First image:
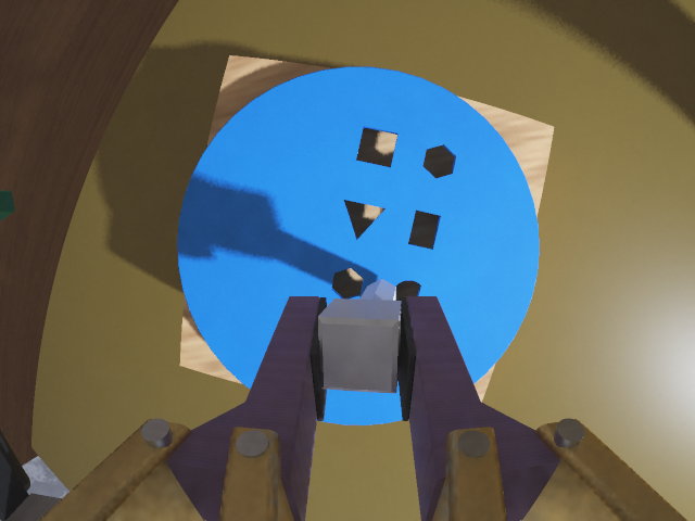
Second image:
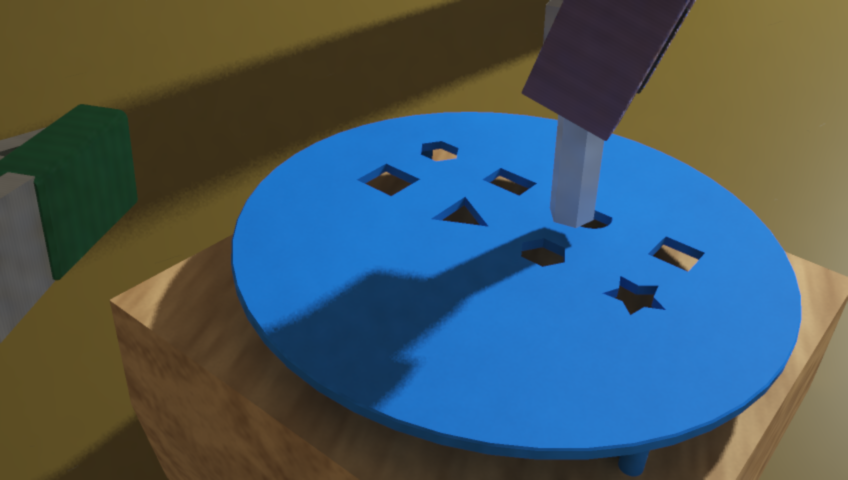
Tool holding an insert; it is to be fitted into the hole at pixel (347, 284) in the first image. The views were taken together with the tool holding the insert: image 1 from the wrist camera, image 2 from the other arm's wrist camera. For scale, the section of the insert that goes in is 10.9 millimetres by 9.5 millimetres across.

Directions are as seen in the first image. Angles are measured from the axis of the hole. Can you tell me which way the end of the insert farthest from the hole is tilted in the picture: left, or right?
Left
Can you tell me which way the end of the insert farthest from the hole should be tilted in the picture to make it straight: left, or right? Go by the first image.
Right
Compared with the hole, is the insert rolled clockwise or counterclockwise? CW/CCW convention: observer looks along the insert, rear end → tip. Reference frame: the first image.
Counterclockwise
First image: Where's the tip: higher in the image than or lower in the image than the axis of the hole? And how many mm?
2.3 mm lower
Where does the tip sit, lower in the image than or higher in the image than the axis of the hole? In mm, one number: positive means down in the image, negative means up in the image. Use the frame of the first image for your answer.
2.3
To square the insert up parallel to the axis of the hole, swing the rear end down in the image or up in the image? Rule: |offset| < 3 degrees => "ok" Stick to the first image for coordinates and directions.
ok
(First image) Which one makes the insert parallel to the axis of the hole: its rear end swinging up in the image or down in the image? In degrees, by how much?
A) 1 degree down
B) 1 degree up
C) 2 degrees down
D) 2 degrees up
C
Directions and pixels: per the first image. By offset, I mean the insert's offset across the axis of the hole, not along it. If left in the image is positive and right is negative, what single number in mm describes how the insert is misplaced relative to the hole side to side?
-11.6 mm
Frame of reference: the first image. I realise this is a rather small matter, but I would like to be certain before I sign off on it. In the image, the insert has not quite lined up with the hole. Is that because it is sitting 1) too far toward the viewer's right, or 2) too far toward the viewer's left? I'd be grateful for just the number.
1
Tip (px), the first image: (381, 294)
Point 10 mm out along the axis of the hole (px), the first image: (345, 291)
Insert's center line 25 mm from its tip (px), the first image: (373, 315)
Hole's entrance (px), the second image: (543, 252)
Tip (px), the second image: (571, 213)
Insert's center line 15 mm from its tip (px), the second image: (577, 162)
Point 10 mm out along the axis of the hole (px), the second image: (549, 216)
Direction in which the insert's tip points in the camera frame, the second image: [0.03, 0.76, 0.65]
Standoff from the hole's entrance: 5.1 mm
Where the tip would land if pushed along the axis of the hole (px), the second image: (568, 231)
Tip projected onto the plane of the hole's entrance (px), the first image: (381, 290)
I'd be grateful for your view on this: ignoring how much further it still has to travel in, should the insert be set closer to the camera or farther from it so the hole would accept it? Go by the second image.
closer
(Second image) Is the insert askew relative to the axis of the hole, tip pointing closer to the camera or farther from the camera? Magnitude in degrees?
6 degrees farther
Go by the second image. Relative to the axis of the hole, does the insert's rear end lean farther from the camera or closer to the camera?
Closer
